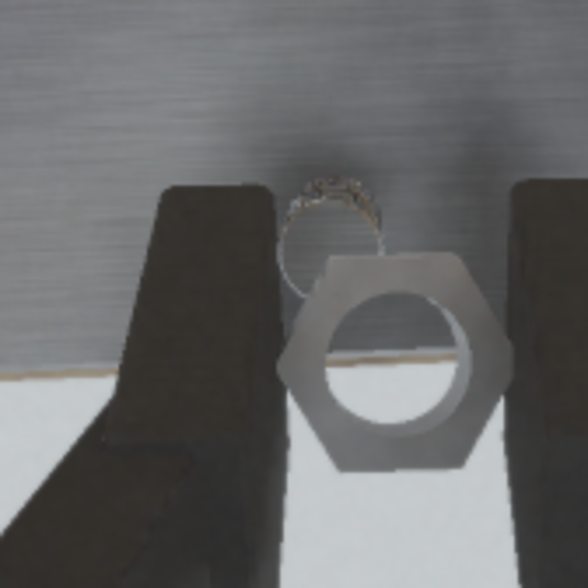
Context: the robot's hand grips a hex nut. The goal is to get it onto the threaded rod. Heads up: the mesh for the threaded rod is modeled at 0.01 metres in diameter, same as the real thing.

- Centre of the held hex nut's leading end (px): (389, 355)
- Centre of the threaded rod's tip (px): (330, 253)
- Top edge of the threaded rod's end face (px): (330, 200)
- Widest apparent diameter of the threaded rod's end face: 105 px
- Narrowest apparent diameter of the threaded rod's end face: 103 px
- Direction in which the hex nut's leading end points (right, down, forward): [-0.07, -0.10, 0.99]
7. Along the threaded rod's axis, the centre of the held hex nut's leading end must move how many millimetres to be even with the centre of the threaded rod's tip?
Unclear when looking along the axis: roughly 15 to 31 mm. A look from the side would help.
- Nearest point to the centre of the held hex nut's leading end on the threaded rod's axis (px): (326, 288)
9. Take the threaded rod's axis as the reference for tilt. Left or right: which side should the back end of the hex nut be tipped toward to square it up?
Left
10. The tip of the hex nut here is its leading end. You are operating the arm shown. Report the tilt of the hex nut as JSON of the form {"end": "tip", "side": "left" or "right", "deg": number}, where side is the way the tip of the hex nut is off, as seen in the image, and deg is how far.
{"end": "tip", "side": "left", "deg": 4}
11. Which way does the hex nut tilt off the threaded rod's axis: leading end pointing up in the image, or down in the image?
Down
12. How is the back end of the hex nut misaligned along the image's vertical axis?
Tilted up
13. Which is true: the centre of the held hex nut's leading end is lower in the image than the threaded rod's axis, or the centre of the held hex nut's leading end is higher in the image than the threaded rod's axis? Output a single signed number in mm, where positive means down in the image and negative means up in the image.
5.4
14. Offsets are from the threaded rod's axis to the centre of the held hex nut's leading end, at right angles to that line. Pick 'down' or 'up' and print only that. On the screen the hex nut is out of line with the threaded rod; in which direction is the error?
down
